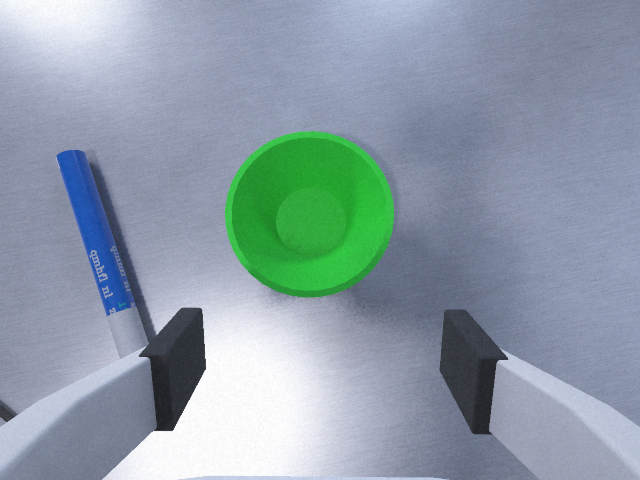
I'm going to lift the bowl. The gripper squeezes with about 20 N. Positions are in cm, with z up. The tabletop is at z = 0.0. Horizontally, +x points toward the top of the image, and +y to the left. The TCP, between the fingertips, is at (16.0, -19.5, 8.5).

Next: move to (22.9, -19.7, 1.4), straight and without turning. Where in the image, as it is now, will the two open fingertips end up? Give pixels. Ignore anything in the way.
(248, 201) and (404, 202)

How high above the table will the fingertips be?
1.4 cm

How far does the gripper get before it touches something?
About 6.7 cm

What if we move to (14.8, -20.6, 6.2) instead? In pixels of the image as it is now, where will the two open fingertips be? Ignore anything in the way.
(243, 360) and (450, 362)

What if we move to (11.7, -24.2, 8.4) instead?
(327, 456) and (572, 459)

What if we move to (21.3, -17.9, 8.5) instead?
(168, 202) and (394, 203)

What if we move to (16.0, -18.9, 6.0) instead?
(207, 332) and (410, 333)

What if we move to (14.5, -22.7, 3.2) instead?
(296, 356) and (474, 358)

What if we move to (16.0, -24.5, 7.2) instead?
(334, 335) and (552, 336)

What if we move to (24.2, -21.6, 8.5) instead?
(262, 132) and (484, 133)

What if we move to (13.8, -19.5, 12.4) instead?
(161, 436) and (485, 439)
